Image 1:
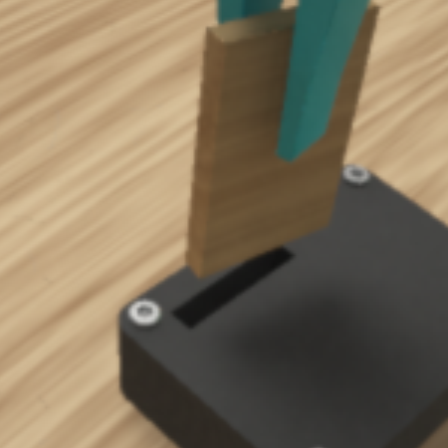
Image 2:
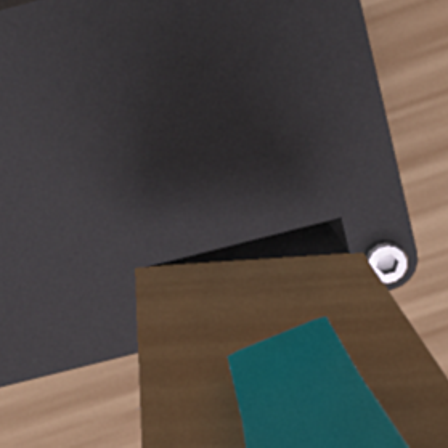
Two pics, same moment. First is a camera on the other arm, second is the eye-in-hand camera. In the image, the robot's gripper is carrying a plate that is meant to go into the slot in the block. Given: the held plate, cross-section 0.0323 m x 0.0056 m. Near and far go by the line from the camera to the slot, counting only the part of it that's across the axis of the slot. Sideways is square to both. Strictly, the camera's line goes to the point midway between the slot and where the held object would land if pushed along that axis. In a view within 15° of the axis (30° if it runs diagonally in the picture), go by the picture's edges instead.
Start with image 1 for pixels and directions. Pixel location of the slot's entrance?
(235, 283)
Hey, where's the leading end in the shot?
(259, 243)
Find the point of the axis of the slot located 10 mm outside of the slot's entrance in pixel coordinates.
(239, 251)
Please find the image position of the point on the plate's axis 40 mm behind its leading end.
(286, 80)
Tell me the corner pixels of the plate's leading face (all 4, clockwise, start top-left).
(184, 262), (312, 210), (328, 226), (200, 280)
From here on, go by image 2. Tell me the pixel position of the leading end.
(249, 278)
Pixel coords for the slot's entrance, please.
(245, 260)
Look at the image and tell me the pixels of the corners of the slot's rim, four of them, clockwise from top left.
(140, 268), (341, 217), (350, 253), (150, 303)
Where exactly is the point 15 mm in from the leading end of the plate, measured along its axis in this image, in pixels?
(266, 330)
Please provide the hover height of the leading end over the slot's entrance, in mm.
15.1 mm
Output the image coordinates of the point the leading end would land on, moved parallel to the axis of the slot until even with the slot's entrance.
(233, 238)
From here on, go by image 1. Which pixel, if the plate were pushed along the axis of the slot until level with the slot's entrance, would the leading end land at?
(251, 292)
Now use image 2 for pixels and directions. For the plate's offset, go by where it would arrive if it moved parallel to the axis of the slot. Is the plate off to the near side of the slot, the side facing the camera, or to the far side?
near
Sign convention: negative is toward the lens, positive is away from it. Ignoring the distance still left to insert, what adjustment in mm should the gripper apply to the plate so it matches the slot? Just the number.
4.2
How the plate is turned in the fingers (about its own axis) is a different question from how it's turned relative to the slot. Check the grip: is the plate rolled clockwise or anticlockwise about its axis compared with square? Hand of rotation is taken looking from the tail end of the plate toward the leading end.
Clockwise
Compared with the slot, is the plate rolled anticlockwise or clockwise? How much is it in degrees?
Clockwise, 11 degrees
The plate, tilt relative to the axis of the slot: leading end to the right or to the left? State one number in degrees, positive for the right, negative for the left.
1
